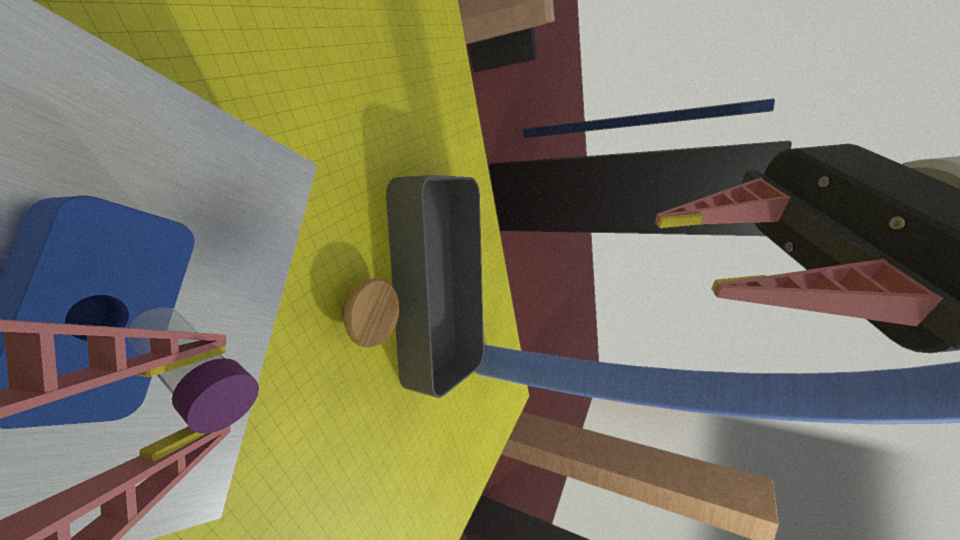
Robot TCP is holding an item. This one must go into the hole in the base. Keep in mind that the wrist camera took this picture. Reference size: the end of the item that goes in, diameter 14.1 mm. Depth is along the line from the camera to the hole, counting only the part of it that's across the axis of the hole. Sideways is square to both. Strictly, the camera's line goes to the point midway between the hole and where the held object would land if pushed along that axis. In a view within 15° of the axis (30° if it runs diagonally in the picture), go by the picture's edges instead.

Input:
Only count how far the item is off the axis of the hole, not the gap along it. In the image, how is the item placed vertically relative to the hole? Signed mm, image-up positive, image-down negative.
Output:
+2.8 mm
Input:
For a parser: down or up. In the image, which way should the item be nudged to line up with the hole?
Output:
down
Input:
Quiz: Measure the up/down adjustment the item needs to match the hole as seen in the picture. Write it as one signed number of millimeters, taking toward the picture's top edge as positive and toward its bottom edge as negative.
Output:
-2.8 mm
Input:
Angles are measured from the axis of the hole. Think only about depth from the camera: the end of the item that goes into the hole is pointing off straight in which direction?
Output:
Toward the camera
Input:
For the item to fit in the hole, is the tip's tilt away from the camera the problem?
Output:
No
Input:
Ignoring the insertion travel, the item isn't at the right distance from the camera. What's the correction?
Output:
Bring it closer to the camera.
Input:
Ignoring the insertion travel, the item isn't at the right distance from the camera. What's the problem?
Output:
It's too far from the camera.
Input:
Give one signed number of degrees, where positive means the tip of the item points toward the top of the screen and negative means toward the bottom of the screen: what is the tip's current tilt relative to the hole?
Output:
17
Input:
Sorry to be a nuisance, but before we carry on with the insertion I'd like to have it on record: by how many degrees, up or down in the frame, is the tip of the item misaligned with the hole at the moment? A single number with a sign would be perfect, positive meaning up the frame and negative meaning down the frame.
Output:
+17°
